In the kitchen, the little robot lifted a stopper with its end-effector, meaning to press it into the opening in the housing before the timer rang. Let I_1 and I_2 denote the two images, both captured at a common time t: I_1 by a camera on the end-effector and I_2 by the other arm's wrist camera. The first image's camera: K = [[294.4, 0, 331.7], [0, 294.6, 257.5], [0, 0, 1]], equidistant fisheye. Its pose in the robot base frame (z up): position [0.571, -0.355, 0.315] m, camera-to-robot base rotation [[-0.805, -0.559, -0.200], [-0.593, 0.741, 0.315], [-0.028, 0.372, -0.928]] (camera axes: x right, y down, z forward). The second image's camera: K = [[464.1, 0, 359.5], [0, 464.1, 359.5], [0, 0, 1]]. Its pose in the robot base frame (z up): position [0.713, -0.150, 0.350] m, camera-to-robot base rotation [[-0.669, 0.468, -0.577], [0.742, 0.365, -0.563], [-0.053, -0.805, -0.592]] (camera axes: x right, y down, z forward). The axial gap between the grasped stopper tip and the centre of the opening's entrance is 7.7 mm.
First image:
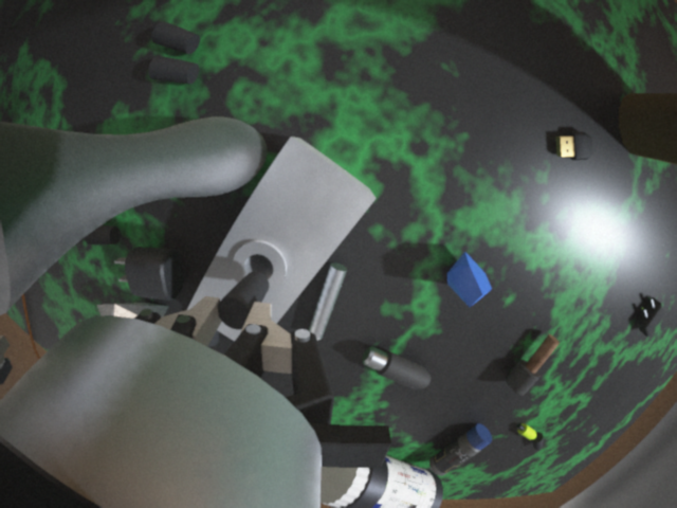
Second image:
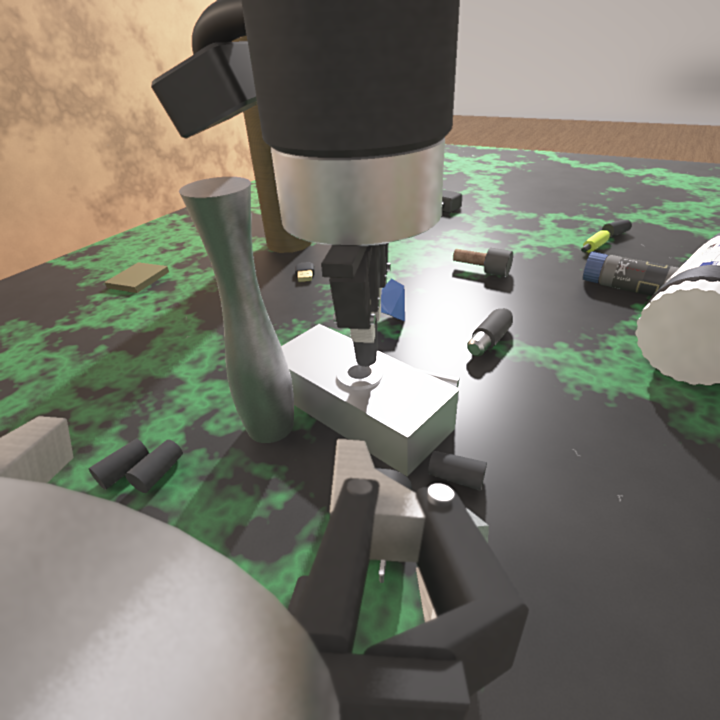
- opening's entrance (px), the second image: (359, 371)
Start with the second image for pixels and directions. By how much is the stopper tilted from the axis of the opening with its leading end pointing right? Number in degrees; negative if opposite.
1
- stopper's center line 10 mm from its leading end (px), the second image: (365, 345)
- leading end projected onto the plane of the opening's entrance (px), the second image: (366, 370)
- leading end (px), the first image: (256, 283)
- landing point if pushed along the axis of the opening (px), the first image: (261, 276)
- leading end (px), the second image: (366, 359)
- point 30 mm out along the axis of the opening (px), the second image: (356, 324)
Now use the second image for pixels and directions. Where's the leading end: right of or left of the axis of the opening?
right
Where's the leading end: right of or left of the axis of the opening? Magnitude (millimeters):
3.9 mm right
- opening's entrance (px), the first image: (258, 268)
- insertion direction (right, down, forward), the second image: [0.05, 0.80, 0.59]
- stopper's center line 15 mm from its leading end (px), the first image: (244, 300)
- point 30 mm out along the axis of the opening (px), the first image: (238, 301)
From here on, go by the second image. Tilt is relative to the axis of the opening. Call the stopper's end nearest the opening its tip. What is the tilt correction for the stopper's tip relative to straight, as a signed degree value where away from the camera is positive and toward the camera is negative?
-5°
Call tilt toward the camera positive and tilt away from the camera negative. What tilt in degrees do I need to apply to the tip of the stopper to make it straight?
+5°
